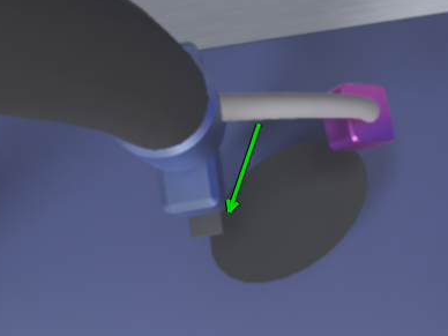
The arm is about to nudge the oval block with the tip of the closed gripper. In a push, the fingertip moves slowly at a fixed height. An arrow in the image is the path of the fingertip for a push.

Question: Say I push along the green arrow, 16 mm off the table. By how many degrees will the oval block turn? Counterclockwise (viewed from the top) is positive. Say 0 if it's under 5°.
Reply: 19
